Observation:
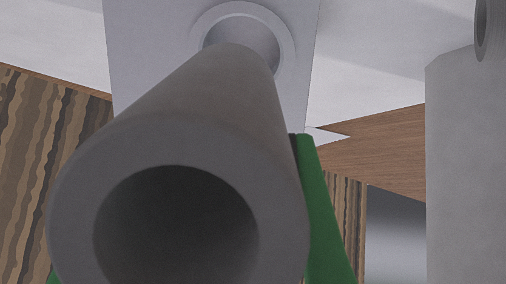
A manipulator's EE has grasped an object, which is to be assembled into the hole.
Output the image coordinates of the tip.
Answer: (227, 90)
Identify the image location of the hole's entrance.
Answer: (240, 56)
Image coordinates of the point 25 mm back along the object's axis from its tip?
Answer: (223, 104)
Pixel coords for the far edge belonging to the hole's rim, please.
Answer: (228, 89)
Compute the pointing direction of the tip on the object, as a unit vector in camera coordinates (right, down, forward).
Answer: [0.01, -0.24, 0.97]
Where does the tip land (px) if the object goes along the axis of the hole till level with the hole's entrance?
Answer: (240, 55)
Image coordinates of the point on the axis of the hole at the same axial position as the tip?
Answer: (227, 90)
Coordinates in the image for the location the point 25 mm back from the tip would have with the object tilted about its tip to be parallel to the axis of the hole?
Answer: (216, 119)
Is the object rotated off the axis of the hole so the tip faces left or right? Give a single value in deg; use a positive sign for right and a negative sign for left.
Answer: -0.3
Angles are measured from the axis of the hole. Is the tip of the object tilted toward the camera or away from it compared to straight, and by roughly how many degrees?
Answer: Away from the camera, 14.4°
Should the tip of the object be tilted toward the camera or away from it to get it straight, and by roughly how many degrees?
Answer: Toward the camera, 14.4°
